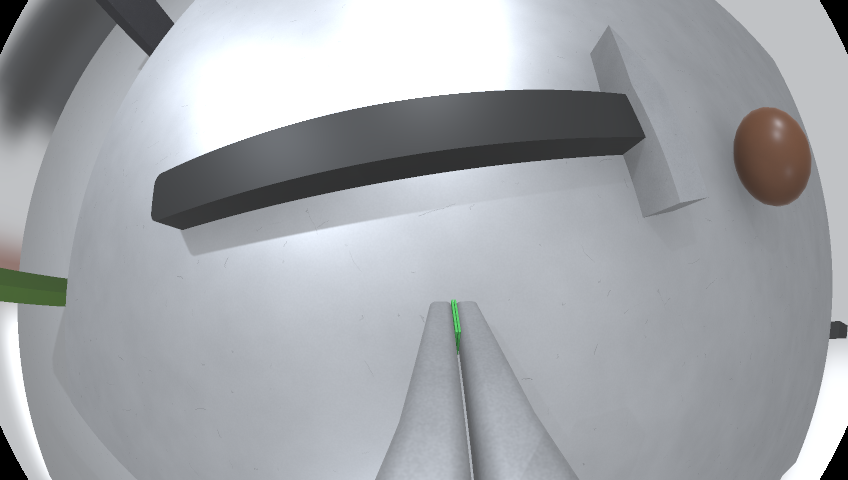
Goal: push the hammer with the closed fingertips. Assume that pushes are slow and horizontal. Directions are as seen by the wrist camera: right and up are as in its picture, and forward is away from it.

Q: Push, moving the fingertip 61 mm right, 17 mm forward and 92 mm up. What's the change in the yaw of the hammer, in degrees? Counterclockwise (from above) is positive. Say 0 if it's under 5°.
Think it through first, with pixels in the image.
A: The push goes from (452, 311) to (575, 94).
In the image, it goes mostly up.
The center of mass is at (626, 127).
The push's line passes left of the center of mass.
Pushing up, left of the center of mass, turns it clockwise.
Answer: -35
